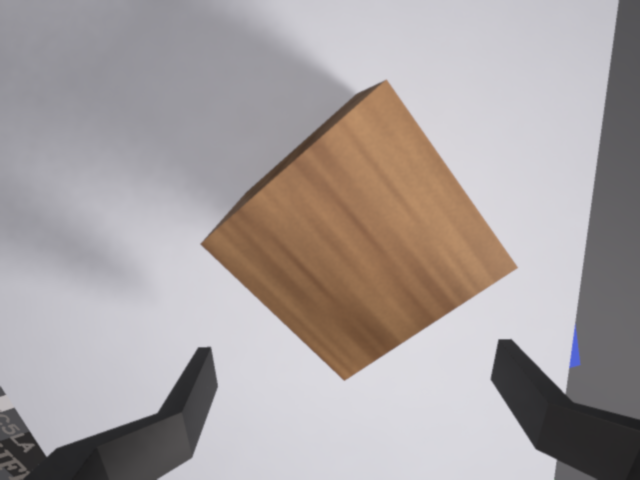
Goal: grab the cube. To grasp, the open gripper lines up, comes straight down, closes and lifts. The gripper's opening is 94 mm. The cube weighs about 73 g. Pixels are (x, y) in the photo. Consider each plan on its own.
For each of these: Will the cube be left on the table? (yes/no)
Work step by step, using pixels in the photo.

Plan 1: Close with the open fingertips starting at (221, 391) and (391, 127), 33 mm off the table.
Way in: a finger hits the cube at (372, 105).
Answer: yes

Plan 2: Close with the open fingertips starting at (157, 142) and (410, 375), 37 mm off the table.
Way in: clear.
The fingers overlap it by 13 mm from their tips.
Width at the pads: 50 mm
Once gripped, the pads press on it head-on.
Weight: about 73 g
Center of mass: (351, 221), 20 mm horizontally from the middle of where it's gripped
The pads can hold that.
Answer: no

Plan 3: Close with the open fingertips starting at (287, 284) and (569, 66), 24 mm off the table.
Way in: clear.
The fingers overlap it by 25 mm from their tips.
Width at the pads: 49 mm
Once gripped, the pads press on it head-on.
Weight: about 73 g
Center of mass: (351, 221), 4 mm horizontally from the middle of where it's gripped
The pads can hold that.
Answer: no

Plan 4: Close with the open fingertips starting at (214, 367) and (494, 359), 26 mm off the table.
Way in: clear.
Between the pads: nothing. They close 6 mm to the side of it.
Answer: yes

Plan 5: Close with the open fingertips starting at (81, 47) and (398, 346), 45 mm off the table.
Way in: clear.
The fingers overlap it by 4 mm from their tips.
Width at the pads: 51 mm
Once gripped, the pads press on it about 5° from head-on.
Weight: about 73 g
Center of mass: (351, 221), 11 mm horizontally from the middle of where it's gripped
The pads can hold that.
Answer: no

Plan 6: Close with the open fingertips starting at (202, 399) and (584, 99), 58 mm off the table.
Way in: clear.
Between the pads: nothing. They close 8 mm short of it.
Answer: yes
